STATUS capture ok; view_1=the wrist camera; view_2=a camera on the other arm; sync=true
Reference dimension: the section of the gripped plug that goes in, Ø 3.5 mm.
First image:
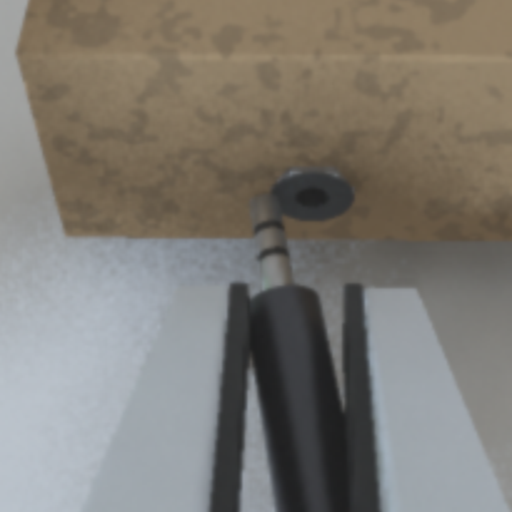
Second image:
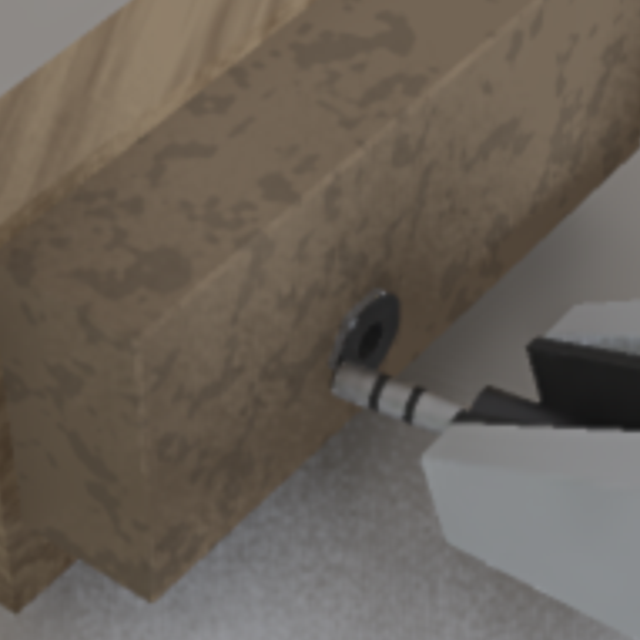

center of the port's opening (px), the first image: (312, 197)
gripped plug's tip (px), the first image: (263, 199)
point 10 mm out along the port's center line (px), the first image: (312, 272)
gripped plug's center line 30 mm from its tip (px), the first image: (308, 451)
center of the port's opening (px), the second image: (370, 340)
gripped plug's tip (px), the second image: (336, 376)
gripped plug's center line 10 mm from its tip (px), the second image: (434, 412)
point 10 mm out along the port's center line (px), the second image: (457, 388)
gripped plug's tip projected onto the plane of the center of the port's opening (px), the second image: (333, 374)
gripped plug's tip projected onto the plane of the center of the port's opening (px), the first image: (263, 196)

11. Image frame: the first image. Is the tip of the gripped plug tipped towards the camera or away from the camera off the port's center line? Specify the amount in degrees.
0°

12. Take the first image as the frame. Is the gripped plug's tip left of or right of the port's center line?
left

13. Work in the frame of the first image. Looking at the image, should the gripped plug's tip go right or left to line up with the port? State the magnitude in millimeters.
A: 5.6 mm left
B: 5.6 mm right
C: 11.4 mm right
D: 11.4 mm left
B

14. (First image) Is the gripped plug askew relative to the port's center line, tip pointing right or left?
left

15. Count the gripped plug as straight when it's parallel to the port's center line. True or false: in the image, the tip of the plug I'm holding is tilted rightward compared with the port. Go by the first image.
False

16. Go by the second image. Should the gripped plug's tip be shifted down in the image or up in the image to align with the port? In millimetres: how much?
up, 4.3 mm

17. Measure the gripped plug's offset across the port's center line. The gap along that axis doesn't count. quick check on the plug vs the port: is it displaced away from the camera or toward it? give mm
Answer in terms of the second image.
toward the camera, 3.6 mm

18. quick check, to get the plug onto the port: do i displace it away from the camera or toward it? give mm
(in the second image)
away from the camera, 3.6 mm
